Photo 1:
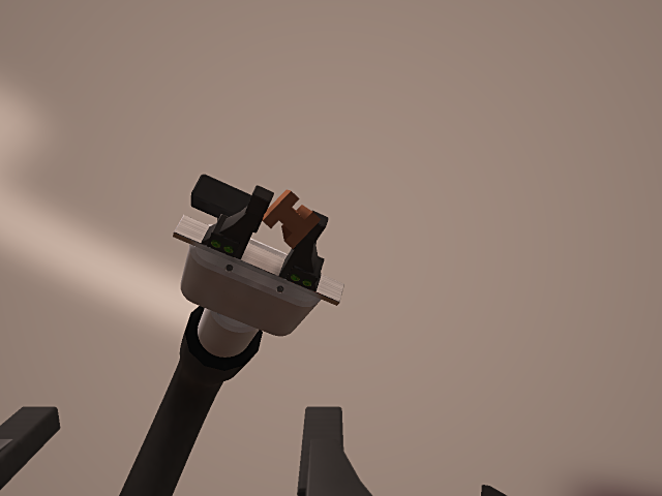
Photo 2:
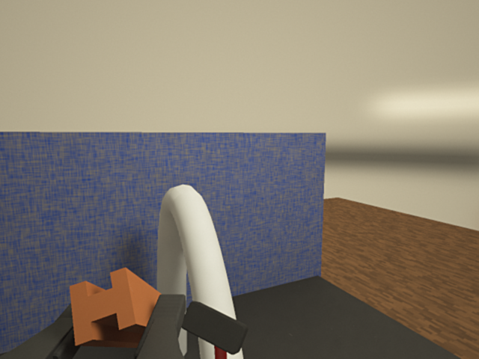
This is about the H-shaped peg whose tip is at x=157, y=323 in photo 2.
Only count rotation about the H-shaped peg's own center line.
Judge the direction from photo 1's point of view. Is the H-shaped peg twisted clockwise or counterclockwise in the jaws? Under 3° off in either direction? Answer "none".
clockwise
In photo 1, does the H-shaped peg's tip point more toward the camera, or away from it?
toward
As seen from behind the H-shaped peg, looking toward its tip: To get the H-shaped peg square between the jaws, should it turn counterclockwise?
no
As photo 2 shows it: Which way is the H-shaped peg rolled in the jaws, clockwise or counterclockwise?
counterclockwise
